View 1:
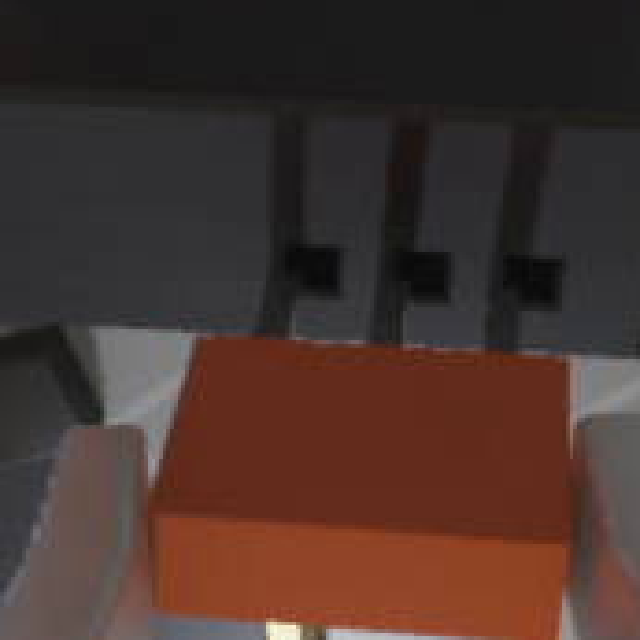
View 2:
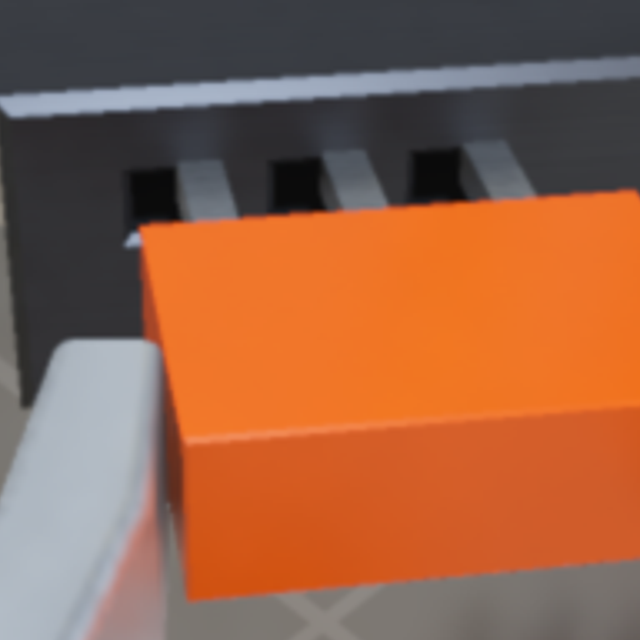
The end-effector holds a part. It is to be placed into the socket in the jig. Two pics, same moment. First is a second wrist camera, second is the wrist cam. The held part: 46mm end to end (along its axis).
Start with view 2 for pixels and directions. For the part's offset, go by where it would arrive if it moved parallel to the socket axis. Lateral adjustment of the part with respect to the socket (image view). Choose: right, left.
Left

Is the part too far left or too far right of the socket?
right

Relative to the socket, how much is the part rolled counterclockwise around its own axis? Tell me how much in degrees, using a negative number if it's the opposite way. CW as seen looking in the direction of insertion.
0

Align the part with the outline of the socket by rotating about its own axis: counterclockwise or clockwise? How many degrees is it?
0 degrees

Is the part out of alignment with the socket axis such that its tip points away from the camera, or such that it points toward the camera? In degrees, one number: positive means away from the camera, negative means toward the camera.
0
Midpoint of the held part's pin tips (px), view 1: (393, 293)
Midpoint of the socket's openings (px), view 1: (419, 277)
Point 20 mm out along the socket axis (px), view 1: (406, 387)
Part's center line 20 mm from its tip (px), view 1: (378, 403)
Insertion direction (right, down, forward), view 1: [0.13, -0.64, 0.76]
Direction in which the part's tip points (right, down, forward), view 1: [0.13, -0.64, 0.76]
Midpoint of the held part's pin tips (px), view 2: (342, 170)
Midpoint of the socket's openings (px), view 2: (308, 195)
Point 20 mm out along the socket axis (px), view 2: (352, 318)
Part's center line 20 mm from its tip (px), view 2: (390, 292)
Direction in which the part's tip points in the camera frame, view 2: [-0.15, -0.57, 0.81]
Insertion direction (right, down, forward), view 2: [-0.15, -0.57, 0.81]
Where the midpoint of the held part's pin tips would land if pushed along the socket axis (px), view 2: (341, 169)
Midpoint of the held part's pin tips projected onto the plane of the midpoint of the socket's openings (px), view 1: (393, 292)

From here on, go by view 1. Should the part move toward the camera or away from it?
toward

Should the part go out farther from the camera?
No
